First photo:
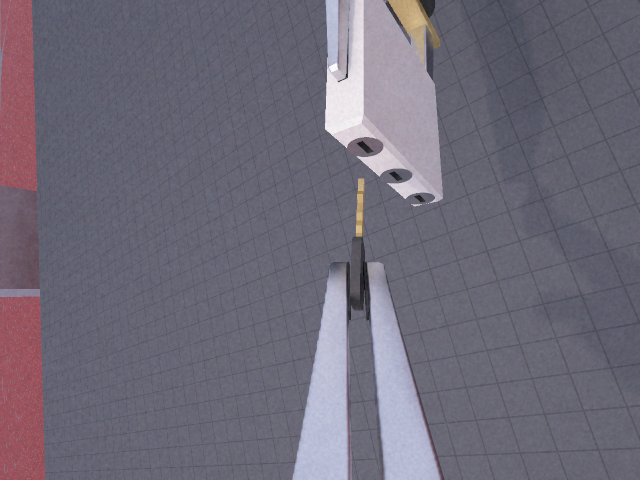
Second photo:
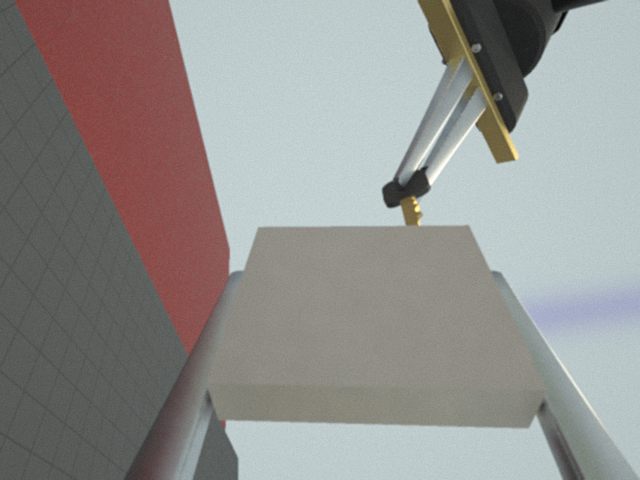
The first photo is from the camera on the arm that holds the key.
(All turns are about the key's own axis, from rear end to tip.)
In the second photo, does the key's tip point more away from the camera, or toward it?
toward
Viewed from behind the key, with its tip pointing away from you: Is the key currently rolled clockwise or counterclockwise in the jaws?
counterclockwise
